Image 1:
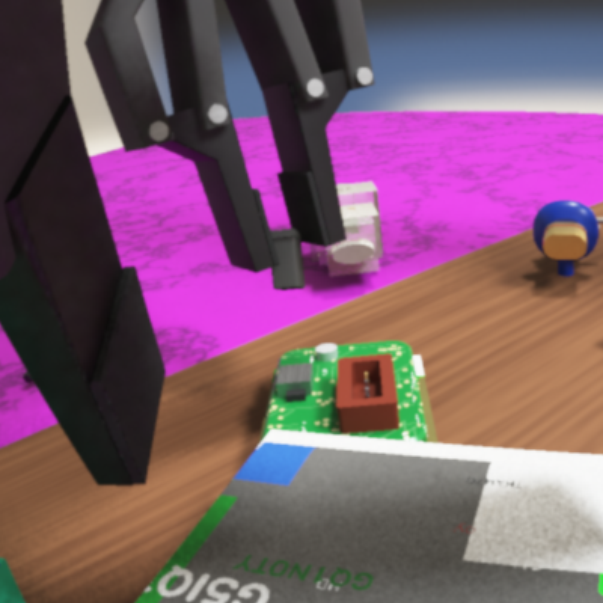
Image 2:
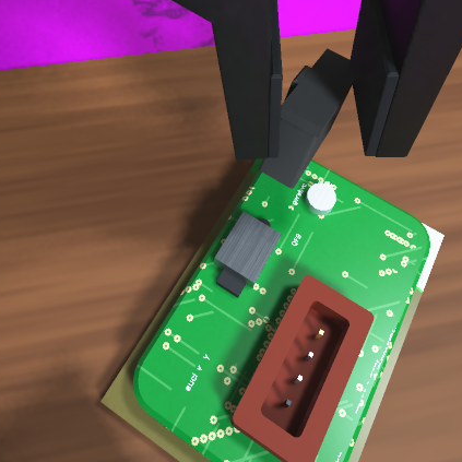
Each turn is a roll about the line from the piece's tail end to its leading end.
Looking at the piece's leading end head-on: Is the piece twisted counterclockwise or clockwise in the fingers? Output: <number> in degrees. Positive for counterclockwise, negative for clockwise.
28

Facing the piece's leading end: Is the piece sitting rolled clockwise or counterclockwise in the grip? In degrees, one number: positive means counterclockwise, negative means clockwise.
28
